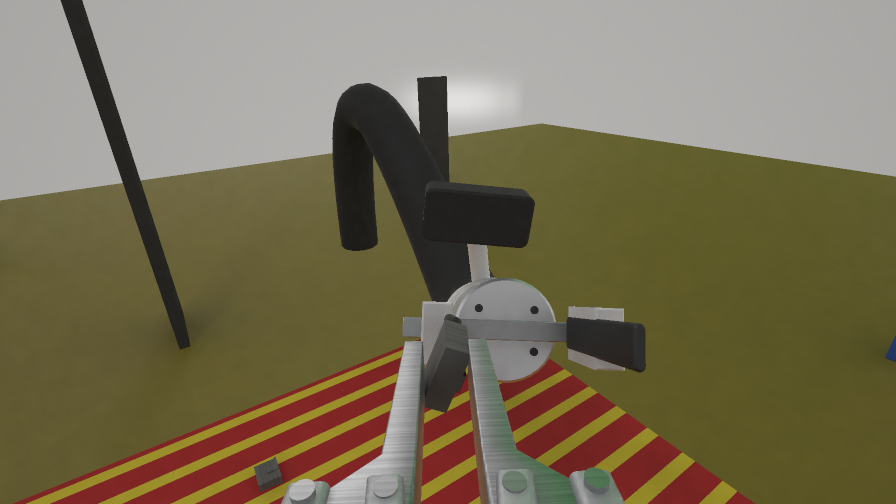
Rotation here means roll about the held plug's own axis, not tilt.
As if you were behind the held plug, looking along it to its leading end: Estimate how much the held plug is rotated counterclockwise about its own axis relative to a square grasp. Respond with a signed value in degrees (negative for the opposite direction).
-21.4
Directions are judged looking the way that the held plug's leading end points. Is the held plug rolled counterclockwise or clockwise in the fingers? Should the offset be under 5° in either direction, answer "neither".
Clockwise
